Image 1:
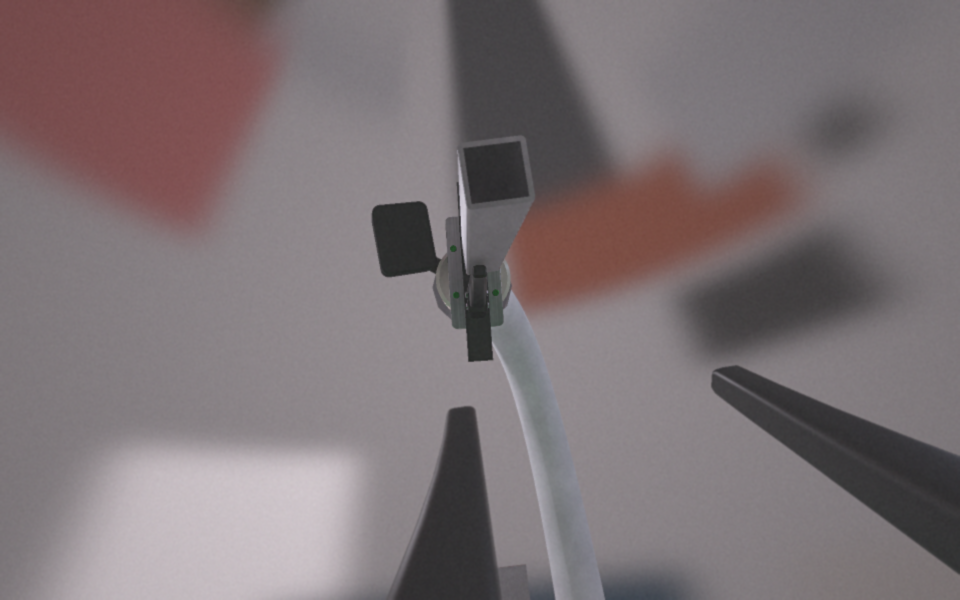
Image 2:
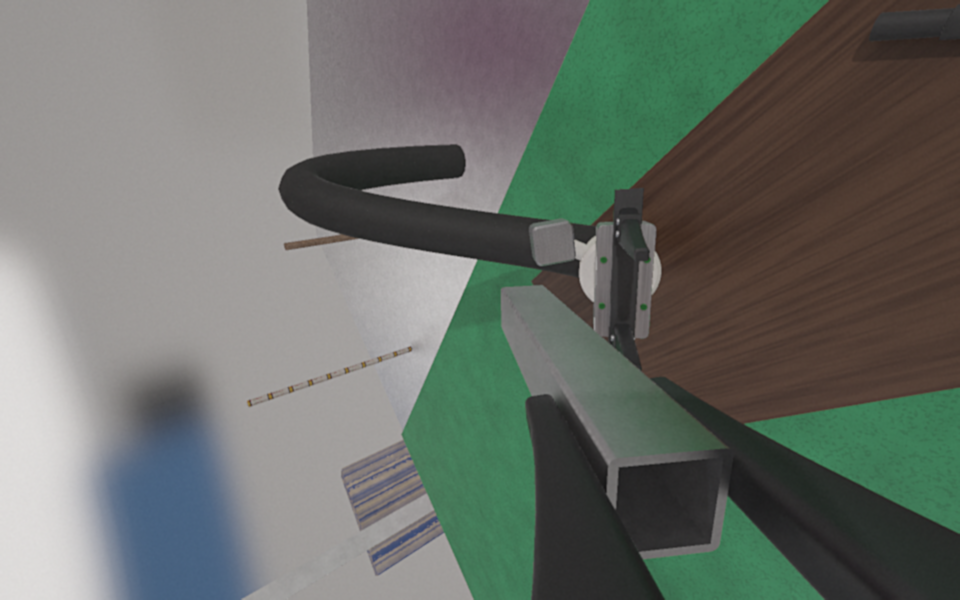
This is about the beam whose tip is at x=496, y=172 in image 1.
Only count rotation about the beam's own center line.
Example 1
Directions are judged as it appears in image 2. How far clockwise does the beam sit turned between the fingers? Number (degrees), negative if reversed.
5
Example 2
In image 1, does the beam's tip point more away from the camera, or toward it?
toward
